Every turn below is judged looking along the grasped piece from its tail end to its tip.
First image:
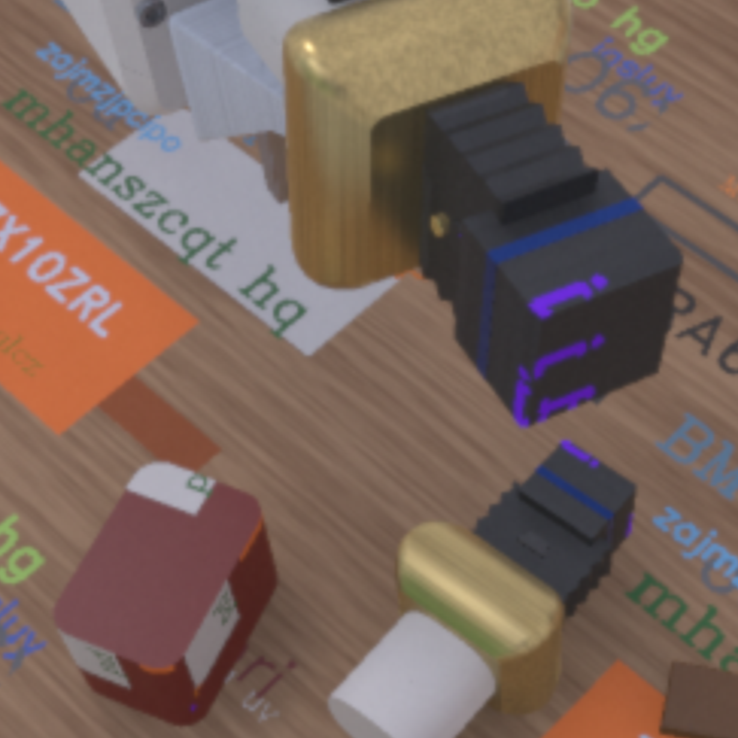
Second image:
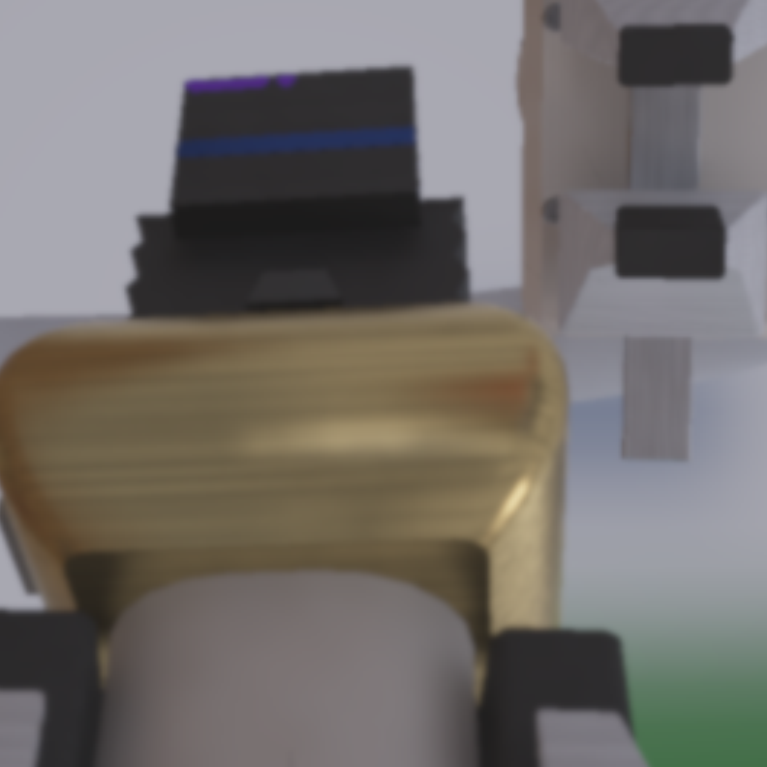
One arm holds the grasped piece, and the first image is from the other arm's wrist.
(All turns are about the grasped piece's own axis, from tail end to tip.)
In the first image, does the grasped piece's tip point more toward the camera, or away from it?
toward

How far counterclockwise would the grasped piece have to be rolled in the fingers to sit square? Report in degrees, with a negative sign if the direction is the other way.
-7
